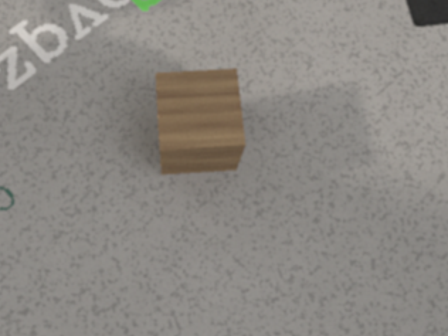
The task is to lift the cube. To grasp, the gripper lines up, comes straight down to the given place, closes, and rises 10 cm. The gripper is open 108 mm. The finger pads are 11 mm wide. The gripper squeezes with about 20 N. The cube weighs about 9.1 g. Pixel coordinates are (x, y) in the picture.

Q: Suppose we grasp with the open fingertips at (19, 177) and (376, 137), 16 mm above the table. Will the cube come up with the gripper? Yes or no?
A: Yes
